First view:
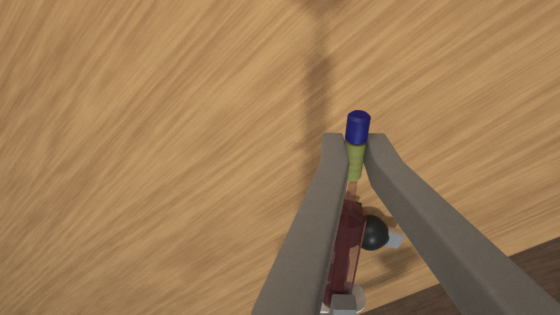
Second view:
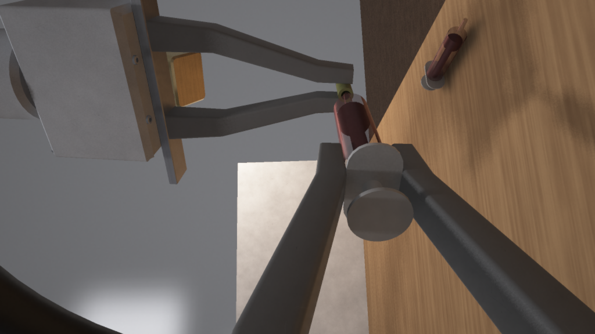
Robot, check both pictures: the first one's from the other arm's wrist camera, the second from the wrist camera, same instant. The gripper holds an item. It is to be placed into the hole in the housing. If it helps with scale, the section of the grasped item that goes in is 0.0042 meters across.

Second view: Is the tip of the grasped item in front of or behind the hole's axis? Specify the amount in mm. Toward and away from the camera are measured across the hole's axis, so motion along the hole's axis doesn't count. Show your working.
The second view: leading end at (346, 95), hole at (345, 95)
The first view: leading end at (353, 181), hole at (350, 174)
Let g be the gap along the axis, d the offset away from the second view's camera, and s the offset to the right in the second view
s ≈ 0.4 mm
In the second view it looks 0.2 mm out along the axis: 0.38 g + 0.93 d = 0.2
In the first view it looks 2.7 mm out along the axis: 0.78 g - 0.07 d - 0.63 s = 2.7
Solving: g = 3.7 mm, d = -1.3 mm
So: in front, 1.3 mm
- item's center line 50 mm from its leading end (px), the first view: (341, 258)
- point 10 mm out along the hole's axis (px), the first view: (348, 192)
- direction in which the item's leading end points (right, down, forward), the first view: [0.00, -0.81, -0.59]
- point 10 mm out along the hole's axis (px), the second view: (347, 102)
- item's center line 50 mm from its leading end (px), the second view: (358, 139)
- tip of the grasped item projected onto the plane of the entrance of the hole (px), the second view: (346, 92)
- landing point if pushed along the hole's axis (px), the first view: (354, 174)
